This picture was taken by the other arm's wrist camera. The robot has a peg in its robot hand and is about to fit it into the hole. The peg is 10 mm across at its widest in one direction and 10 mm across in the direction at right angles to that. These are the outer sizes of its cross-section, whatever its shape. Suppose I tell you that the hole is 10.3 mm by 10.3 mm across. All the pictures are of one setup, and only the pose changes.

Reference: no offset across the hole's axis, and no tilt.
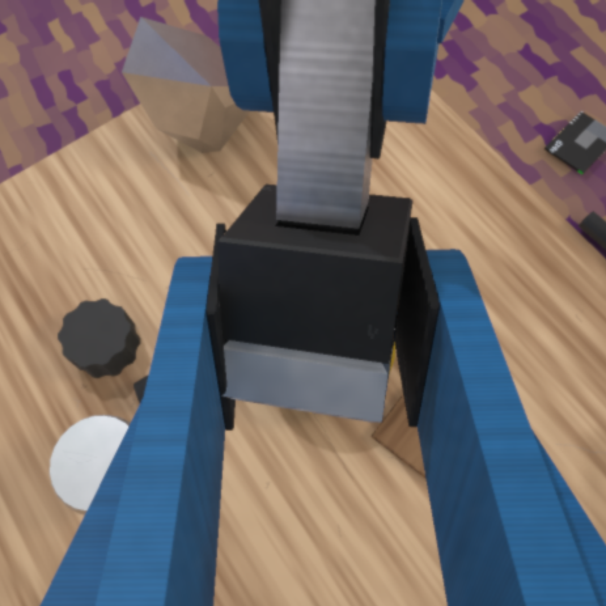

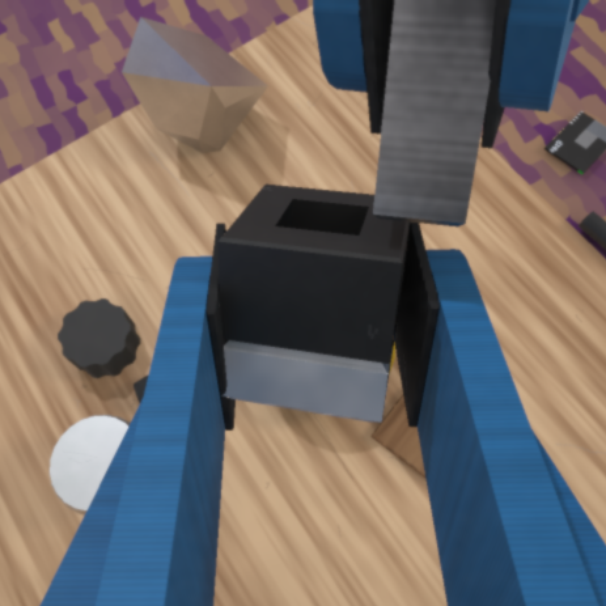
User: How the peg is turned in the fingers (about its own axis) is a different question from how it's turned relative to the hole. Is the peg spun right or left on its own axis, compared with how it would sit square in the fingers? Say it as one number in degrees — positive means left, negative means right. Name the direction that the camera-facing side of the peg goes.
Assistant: -11
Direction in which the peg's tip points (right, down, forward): [-0.03, 0.89, 0.45]

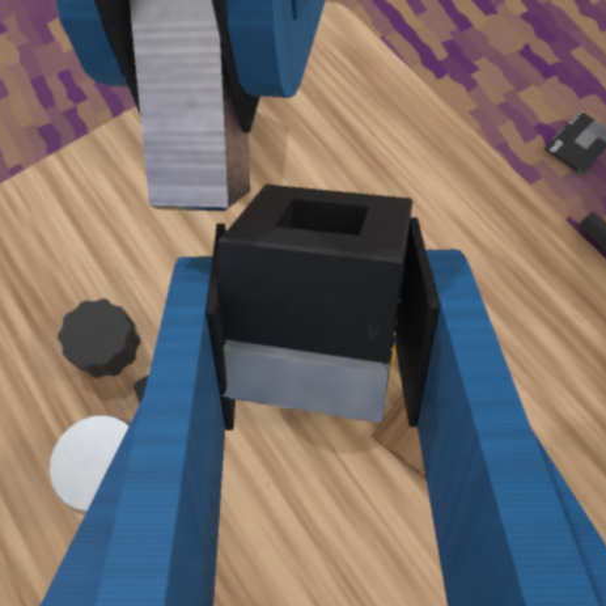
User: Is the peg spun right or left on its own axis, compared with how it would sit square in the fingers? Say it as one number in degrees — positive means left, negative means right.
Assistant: 0
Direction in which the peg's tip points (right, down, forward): [0.02, 0.93, 0.37]
